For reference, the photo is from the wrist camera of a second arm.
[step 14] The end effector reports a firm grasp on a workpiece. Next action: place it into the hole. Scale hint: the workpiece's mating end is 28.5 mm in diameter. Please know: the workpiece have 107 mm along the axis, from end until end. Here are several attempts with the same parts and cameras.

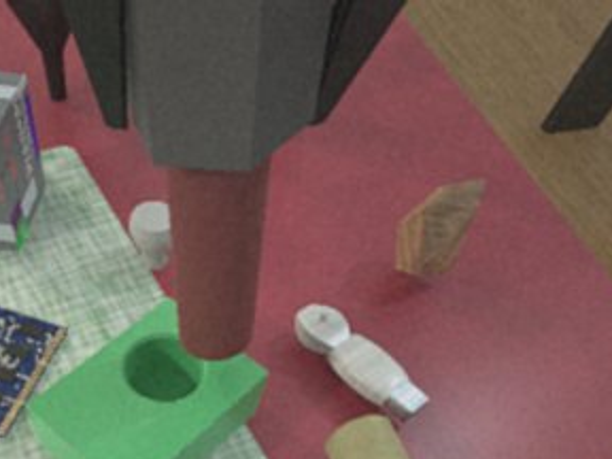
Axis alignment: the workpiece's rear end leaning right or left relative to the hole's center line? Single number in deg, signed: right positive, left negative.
-7
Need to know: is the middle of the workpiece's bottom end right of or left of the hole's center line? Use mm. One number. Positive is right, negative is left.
+18
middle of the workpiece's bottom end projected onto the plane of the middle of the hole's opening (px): (211, 355)

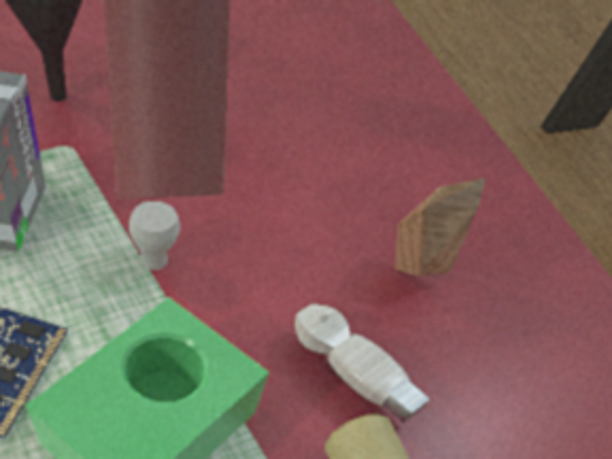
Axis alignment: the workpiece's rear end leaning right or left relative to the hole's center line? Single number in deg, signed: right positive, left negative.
-4
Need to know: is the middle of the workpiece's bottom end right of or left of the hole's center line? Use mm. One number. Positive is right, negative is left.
-1
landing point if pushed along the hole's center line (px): (162, 371)

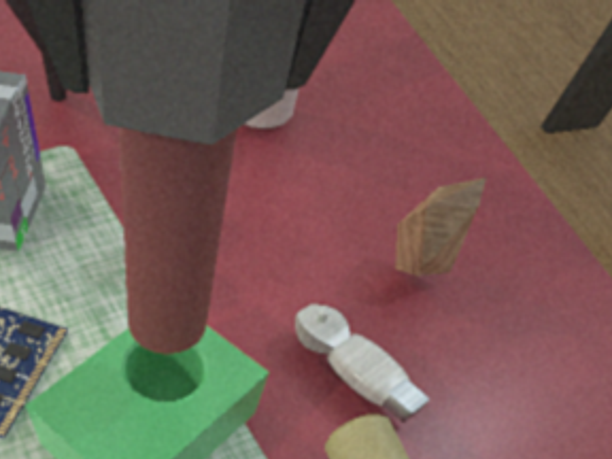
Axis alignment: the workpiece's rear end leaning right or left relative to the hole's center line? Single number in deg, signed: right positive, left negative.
0
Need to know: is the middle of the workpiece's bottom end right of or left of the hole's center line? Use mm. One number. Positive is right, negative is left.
0
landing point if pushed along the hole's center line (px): (164, 365)

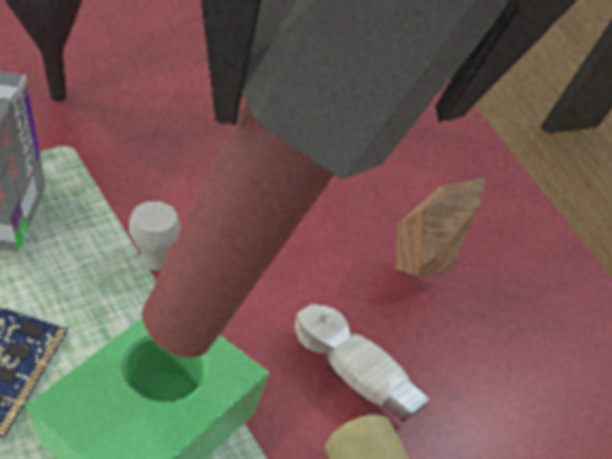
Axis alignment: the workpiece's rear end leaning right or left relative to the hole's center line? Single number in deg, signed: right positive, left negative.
+22
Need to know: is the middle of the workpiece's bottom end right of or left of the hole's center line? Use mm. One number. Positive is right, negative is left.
+4
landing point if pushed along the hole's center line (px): (175, 365)

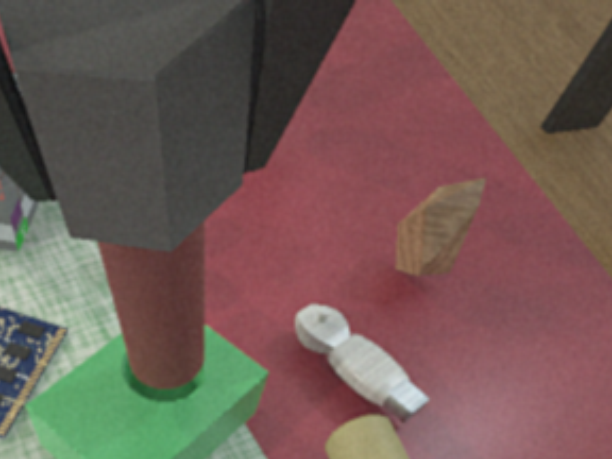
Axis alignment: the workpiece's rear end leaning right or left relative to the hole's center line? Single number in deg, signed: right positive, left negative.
-6
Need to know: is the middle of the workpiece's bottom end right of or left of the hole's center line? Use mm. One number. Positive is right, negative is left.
+1
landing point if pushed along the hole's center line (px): (165, 378)

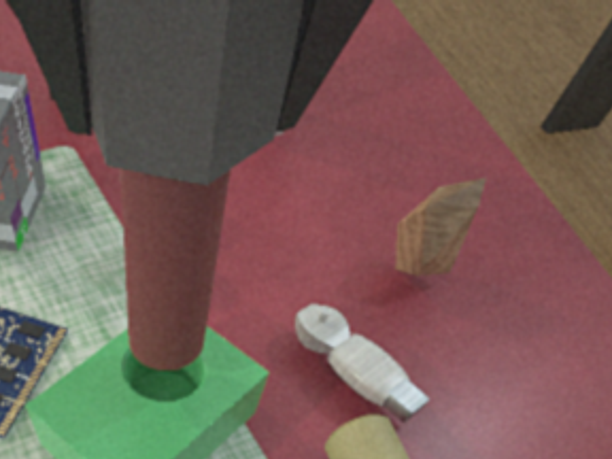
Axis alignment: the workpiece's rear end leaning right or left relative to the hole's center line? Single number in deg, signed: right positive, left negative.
0
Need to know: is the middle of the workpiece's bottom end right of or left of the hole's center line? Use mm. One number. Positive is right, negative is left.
0
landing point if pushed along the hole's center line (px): (164, 366)

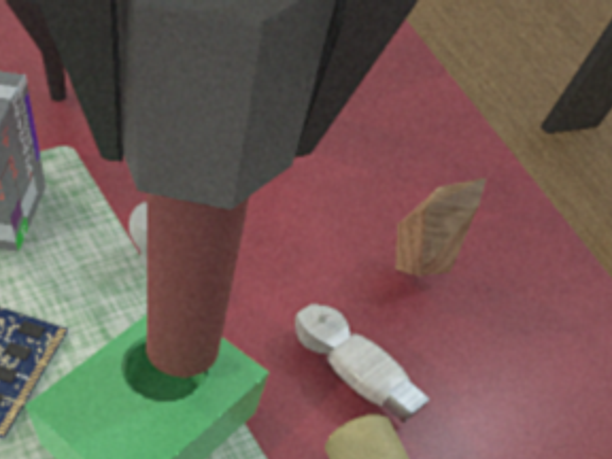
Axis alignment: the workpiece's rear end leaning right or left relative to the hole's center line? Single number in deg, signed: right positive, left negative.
0
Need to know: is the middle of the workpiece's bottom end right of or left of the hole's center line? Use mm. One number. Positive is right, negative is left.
+6
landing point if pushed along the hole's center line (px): (181, 360)

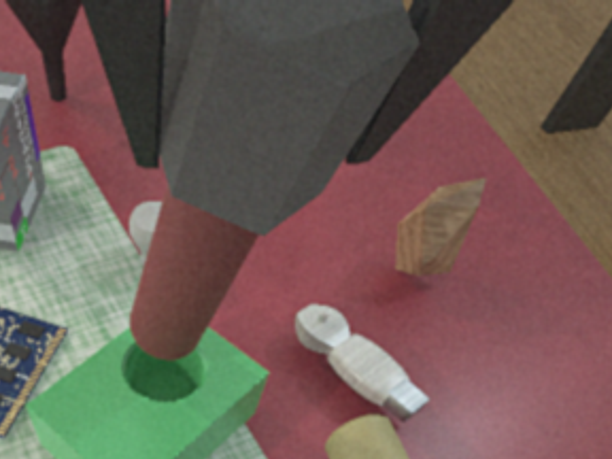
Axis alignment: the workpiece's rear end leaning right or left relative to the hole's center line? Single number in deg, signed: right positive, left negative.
+12
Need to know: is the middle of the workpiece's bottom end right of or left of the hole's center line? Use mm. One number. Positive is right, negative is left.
-1
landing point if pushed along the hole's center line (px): (164, 350)
